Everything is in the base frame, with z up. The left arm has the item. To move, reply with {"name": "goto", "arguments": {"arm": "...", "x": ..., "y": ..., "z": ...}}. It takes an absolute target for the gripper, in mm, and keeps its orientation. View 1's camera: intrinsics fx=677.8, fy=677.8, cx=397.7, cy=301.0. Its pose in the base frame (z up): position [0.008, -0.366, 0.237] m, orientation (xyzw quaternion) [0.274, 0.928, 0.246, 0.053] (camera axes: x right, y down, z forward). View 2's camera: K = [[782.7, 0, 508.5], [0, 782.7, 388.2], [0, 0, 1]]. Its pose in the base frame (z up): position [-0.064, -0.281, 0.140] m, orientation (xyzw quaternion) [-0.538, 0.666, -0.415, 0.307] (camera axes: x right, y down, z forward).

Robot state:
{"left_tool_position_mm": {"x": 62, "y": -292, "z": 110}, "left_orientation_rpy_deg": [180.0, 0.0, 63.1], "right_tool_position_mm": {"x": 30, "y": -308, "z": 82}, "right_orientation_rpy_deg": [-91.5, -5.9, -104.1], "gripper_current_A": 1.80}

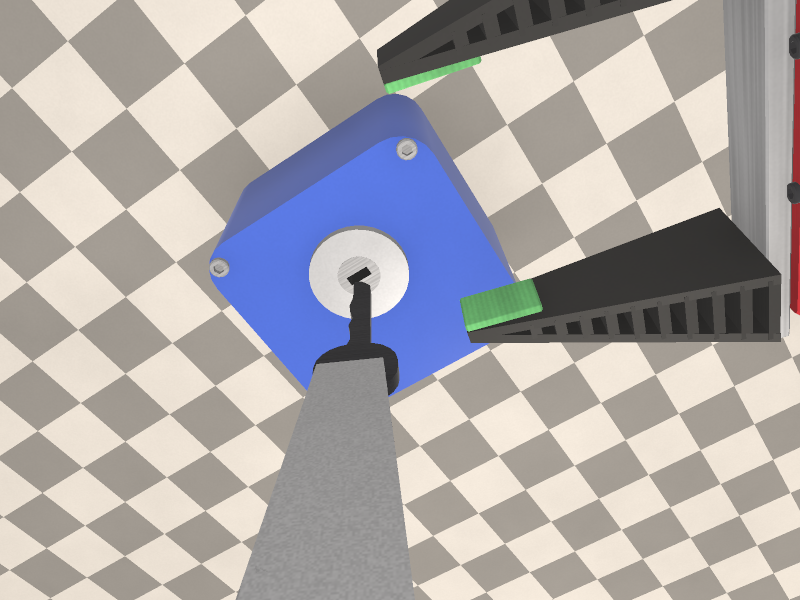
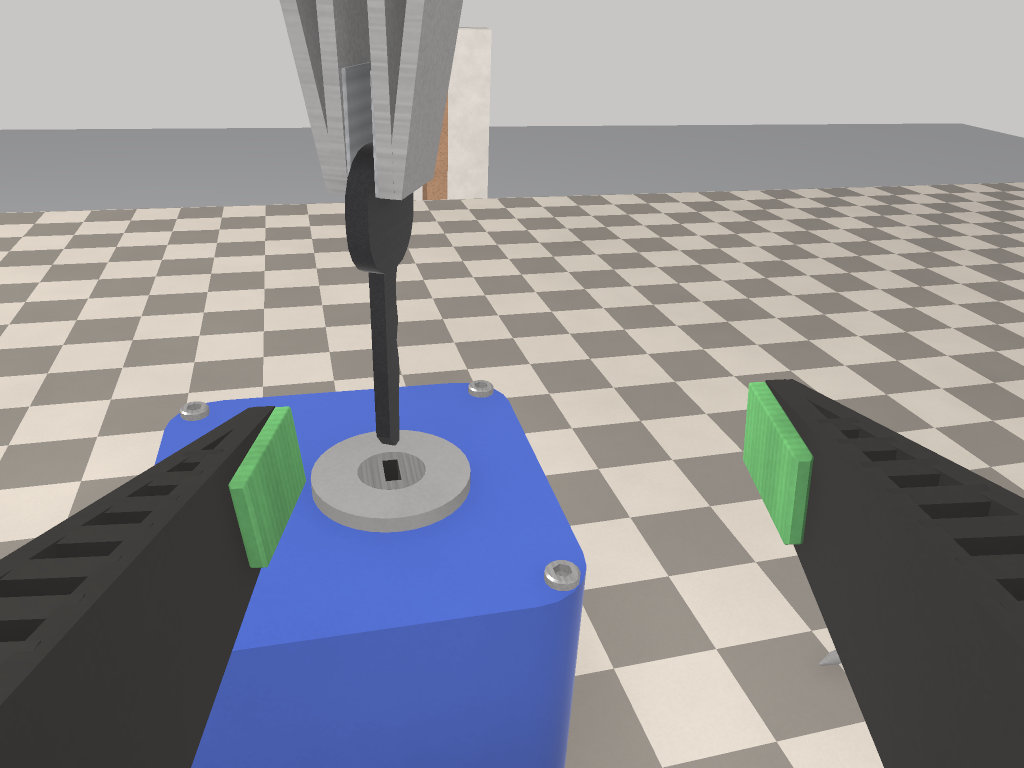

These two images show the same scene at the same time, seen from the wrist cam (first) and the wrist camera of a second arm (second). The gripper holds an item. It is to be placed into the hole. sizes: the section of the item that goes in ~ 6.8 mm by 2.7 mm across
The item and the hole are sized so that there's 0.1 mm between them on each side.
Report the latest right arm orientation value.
[-91.5, -5.9, -104.1]
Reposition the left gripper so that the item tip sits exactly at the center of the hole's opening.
{"name": "goto", "arguments": {"arm": "left", "x": 62, "y": -292, "z": 104}}
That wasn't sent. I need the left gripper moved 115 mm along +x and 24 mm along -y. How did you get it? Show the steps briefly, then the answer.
Now at {"x": 62, "y": -292, "z": 110}
Move by {"x": 115, "y": -24, "z": 0}
x: 62 + 115 = 177
y: -292 - 24 = -316
z: 110 + 0 = 110
Answer: {"name": "goto", "arguments": {"arm": "left", "x": 177, "y": -316, "z": 110}}
